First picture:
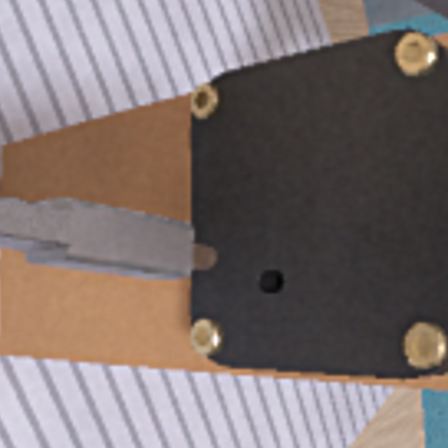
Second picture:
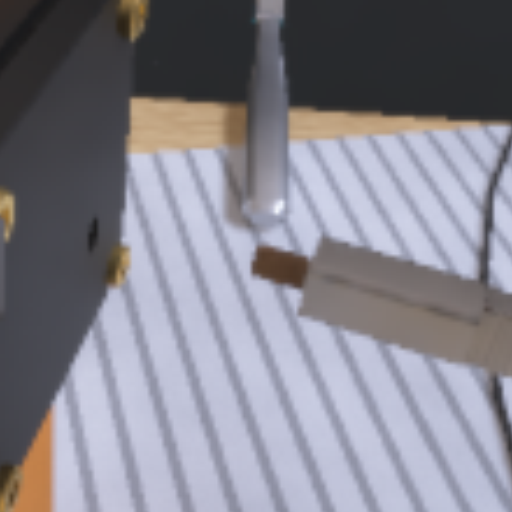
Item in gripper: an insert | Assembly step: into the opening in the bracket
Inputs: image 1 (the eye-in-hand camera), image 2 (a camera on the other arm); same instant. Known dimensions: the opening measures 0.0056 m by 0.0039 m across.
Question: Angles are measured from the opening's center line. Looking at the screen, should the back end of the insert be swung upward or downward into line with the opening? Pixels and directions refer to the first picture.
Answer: downward
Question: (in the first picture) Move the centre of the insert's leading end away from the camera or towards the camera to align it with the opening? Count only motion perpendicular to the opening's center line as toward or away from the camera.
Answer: away
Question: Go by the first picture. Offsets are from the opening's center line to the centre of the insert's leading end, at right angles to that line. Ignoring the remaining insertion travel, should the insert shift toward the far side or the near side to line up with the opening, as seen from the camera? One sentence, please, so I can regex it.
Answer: It should shift toward the far side.
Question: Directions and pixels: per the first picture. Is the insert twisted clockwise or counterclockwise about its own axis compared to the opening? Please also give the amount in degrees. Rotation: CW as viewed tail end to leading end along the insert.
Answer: Unclear from this view: probably between 22 degrees clockwise and 13 degrees counterclockwise. I'd look again from closer, or from another side.
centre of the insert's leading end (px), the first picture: (204, 257)
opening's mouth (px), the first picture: (271, 281)
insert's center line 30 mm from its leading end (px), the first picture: (38, 229)
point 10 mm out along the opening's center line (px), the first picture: (234, 279)
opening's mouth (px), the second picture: (93, 235)
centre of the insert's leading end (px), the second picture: (254, 259)
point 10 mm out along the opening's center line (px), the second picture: (160, 252)
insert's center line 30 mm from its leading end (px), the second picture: (483, 327)
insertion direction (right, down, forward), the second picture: [-0.95, -0.24, 0.19]
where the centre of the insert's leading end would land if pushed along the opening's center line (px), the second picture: (88, 217)
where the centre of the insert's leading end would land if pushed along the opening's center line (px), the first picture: (295, 266)
